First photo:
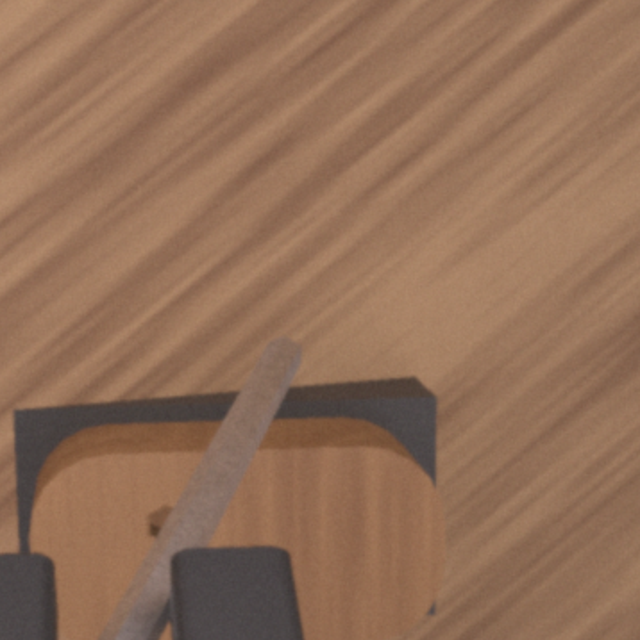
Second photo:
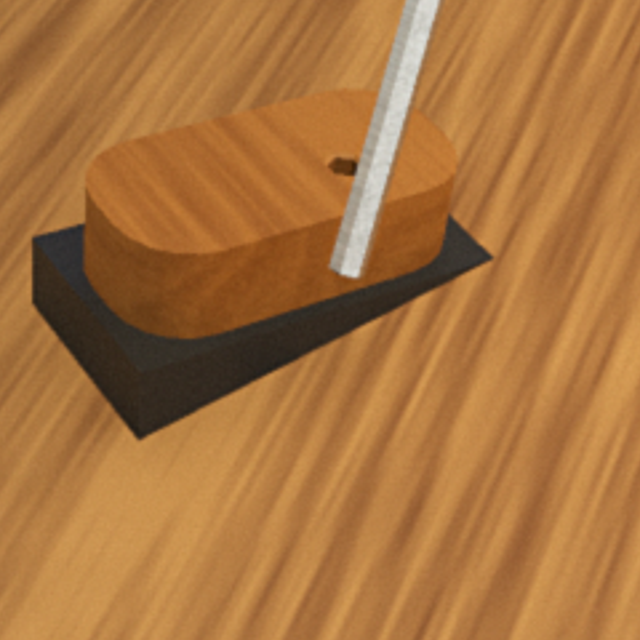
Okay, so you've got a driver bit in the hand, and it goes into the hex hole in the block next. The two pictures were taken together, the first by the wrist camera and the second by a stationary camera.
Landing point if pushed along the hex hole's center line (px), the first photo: [282, 347]
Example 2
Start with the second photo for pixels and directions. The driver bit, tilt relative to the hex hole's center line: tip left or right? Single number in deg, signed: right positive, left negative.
-8
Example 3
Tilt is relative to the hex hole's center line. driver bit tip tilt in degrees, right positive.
-8
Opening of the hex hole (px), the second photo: [345, 164]
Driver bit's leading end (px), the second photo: [346, 273]
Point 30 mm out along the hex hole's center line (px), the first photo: [182, 625]
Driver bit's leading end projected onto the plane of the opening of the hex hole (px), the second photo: [343, 288]
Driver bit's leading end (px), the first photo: [285, 351]
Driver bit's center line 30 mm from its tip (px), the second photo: [413, 41]
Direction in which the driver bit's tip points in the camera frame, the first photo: [0.36, -0.38, 0.85]
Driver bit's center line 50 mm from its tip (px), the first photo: [153, 595]
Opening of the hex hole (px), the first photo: [166, 526]
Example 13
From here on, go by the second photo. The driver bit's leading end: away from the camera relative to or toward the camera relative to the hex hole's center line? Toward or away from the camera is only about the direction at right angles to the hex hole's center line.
Toward
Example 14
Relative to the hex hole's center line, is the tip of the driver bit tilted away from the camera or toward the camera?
Toward
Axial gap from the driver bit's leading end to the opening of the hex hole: 2.4 mm
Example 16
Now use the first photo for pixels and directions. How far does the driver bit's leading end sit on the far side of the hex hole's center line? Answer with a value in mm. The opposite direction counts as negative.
-17.0
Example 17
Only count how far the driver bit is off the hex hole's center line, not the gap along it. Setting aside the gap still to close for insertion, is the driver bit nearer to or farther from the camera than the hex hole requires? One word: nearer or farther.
nearer
